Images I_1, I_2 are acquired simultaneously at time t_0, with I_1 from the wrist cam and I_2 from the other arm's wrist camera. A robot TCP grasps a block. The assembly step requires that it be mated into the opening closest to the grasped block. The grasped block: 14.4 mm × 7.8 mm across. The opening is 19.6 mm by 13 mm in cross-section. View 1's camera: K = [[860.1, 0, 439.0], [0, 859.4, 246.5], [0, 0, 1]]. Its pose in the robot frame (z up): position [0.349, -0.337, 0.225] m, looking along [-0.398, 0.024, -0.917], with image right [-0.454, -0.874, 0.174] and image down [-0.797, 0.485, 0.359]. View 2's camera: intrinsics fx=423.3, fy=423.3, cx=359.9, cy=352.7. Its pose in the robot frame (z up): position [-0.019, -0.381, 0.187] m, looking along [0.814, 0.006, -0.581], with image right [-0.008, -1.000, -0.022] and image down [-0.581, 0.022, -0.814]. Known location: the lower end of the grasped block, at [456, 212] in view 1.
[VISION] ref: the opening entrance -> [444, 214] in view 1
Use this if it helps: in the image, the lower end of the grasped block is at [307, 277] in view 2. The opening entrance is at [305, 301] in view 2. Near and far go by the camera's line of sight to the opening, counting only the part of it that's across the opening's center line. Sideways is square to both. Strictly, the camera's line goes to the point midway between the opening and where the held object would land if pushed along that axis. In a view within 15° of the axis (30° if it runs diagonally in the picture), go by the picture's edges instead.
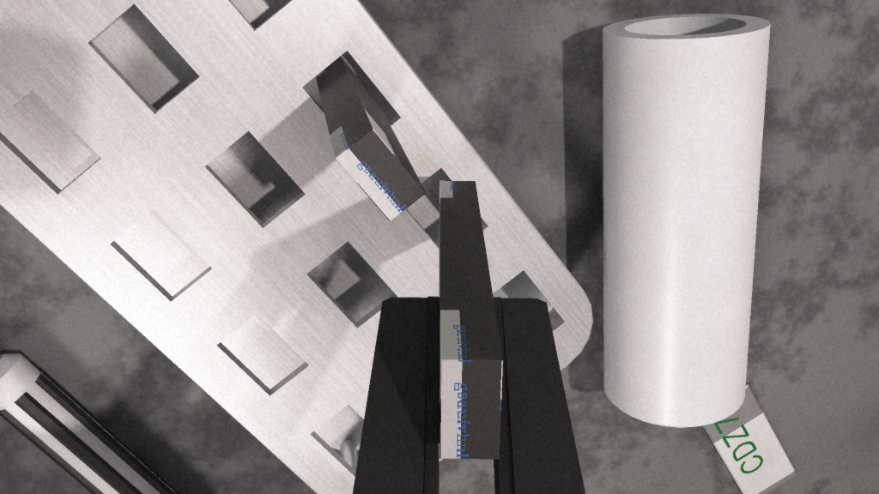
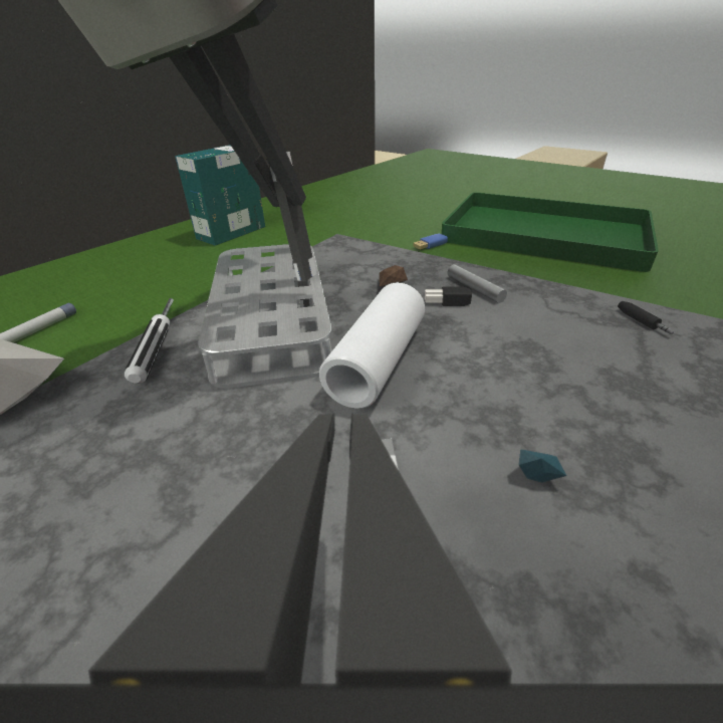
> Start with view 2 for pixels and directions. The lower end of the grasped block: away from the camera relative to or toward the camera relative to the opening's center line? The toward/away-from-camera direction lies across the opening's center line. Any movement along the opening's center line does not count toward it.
Away
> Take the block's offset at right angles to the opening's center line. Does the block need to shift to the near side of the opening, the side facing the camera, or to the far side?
near
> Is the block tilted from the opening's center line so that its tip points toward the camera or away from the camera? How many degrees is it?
Toward, 7°
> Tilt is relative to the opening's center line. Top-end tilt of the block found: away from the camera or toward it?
The top end is tilted 7° away from the camera.
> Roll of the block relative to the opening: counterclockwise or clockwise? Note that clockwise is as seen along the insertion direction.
Clockwise
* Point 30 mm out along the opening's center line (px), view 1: [469, 260]
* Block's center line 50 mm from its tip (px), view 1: [462, 299]
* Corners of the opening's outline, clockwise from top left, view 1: [398, 201], [441, 167], [488, 226], [446, 258]
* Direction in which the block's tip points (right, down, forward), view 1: [0.00, -0.33, 0.94]
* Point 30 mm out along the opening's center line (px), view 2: [301, 264]
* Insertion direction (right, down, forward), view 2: [0.02, 0.81, 0.58]
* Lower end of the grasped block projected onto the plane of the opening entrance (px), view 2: [309, 297]
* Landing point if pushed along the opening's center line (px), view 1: [443, 189]
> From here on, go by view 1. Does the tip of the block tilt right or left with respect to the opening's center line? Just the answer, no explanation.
Right
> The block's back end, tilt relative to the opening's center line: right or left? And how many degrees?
Left, 8°
